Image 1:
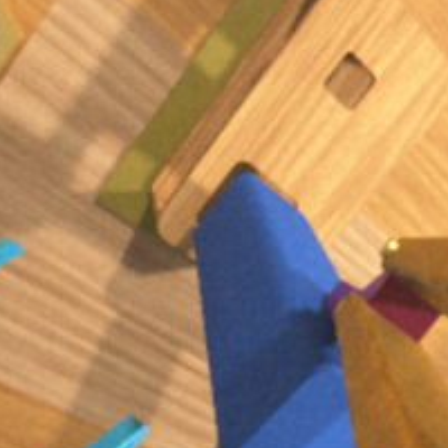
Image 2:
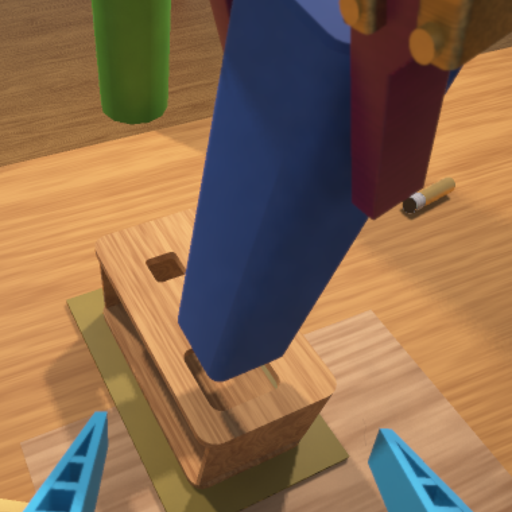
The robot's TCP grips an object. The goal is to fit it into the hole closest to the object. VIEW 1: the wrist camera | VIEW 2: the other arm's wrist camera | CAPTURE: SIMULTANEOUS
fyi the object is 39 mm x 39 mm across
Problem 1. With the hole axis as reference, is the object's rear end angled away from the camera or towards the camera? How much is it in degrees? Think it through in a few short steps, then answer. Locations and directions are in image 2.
Tip at (230, 335)
50 mm back along its center line: (257, 264)
If it were straight, that would be at (250, 255)
The difference has a component of 7.4 px towards the camera
At about 2.01 px/mm, that's 7.4 / 2.01 = 3.7 mm
Its rear end leans asin(3.7 / 50) = 4° that way, so its tip points away from the camera
So: Towards, 4°

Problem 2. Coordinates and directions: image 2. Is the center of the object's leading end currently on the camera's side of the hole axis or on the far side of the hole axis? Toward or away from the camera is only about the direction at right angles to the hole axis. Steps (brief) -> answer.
Image 2: tip at (230, 335), hole at (231, 368)
Image 1: tip at (250, 228), hole at (247, 213)
Let g be the gap along the axis, d the offset away from image 2's camera, and s the offset to the right in image 2
s ≈ -4.4 mm
In image 2 it looks 14.5 mm out along the axis: 0.54 g + 0.84 d + 0.01 s = 14.5
In image 1 it looks -2.5 mm across the axis (right is positive): 0.92 d - 0.38 s = -2.5
Solving: g = 34.0 mm, d = -4.5 mm
So: Camera's side

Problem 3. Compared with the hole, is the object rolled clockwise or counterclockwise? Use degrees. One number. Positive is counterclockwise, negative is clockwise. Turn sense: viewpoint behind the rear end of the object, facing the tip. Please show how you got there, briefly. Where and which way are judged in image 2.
Across its tip, its midline runs from (211, 304) to (250, 368)
Matched to the hole, that would run from (211, 304) to (250, 368)
So it's rolled about 0°
So: 0

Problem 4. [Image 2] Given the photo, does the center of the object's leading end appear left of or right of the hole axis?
Left

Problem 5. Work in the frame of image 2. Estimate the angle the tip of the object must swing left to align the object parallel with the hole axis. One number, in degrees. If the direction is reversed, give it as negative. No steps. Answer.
-4

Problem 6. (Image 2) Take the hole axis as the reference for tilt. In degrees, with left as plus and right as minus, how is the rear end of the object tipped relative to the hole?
-4°
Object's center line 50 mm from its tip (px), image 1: (268, 281)
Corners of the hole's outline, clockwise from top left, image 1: (240, 155), (302, 205), (254, 266), (190, 222)
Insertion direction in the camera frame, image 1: [-0.29, -0.47, 0.83]
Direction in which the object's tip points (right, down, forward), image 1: [-0.22, -0.54, 0.81]
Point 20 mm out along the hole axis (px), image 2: (237, 346)
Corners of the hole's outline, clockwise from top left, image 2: (179, 352), (244, 327), (284, 385), (215, 414)
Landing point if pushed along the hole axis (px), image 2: (220, 373)
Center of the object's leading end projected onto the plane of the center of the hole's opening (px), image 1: (237, 206)
